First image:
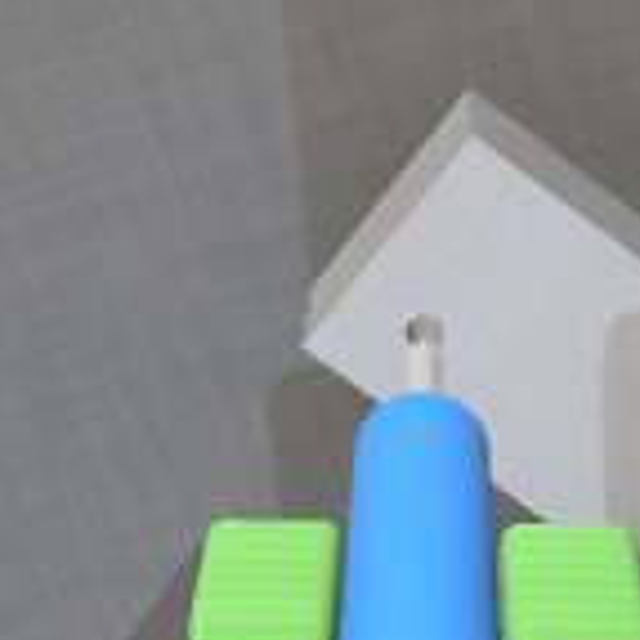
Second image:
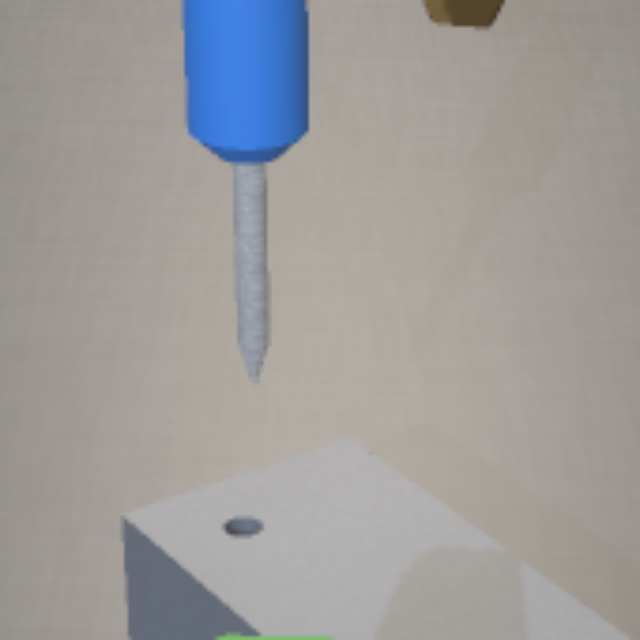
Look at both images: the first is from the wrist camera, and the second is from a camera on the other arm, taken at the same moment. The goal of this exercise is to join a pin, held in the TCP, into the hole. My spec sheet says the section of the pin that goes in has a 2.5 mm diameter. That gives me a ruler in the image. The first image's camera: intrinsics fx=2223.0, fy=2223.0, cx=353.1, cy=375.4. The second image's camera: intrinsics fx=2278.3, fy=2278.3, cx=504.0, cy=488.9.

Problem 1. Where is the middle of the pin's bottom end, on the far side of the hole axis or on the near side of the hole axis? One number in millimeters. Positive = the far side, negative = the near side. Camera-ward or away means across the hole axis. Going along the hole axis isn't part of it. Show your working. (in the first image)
The first image: tip at [423, 341], hole at [424, 333]
The second image: tip at [254, 383], hole at [243, 526]
Let g be the gap along the axis, d the offset away from the first image's camera, and s the offset to the right in the first image
s ≈ -0.1 mm
In the first image it looks 0.7 mm out along the axis: 0.34 g + 0.94 d = 0.7
In the second image it looks 11.5 mm out along the axis: 0.85 g - 0.49 d - 0.2 s = 11.5
Solving: g = 11.5 mm, d = -3.4 mm
Answer: -3.4

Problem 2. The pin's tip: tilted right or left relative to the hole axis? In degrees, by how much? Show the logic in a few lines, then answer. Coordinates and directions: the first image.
Tip at [423, 341]
30 mm back along its center line: [421, 504]
If it were straight, that would be at [421, 504]
The difference has a component of 0.0 px left
At about 15.66 px/mm, that's 0.0 / 15.66 = 0.0 mm
Its back end leans asin(0.0 / 30) = 0° that way
Answer: 0°
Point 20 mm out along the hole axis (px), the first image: [423, 426]
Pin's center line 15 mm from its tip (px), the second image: [250, 210]
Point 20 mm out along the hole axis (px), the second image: [237, 305]
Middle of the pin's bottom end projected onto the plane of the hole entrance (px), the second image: [257, 505]
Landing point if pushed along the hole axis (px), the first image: [424, 293]
